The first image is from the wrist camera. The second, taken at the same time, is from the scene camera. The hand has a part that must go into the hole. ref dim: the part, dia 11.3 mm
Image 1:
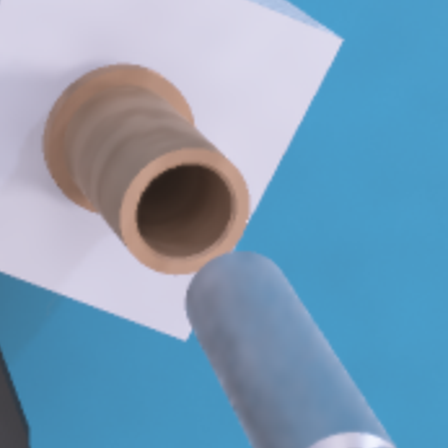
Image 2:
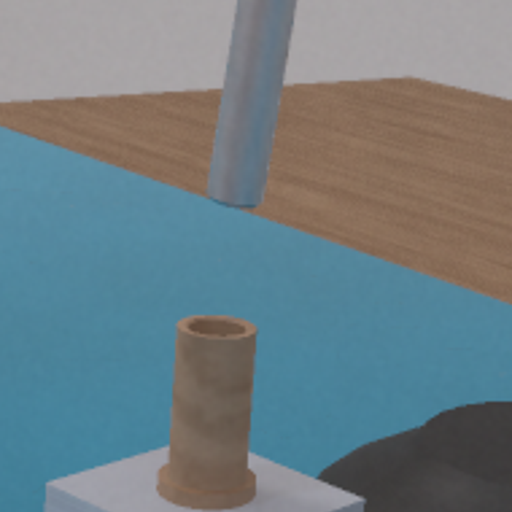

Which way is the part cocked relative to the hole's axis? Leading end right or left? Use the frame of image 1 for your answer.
right

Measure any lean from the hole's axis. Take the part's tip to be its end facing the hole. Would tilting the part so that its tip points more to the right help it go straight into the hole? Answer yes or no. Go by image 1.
no

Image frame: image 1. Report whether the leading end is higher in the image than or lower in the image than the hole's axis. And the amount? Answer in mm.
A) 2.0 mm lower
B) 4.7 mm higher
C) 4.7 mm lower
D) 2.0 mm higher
A

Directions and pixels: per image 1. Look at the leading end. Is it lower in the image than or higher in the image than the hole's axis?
lower

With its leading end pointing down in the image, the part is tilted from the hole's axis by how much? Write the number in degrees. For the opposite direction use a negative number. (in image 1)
0
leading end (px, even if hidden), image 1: (234, 296)
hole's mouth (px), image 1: (185, 212)
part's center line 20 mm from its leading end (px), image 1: (271, 359)
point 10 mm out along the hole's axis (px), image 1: (208, 237)
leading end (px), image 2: (233, 202)
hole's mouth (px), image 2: (216, 326)
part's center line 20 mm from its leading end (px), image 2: (250, 102)
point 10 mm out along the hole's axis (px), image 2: (220, 277)
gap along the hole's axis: 25.0 mm
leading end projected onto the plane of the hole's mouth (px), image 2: (225, 324)
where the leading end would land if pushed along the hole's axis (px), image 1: (174, 228)

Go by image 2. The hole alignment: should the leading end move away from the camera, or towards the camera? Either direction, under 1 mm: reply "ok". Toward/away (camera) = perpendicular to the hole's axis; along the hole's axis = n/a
towards

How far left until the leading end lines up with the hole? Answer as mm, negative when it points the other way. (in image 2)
1.7

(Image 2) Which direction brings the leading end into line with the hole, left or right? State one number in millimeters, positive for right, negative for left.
-1.7
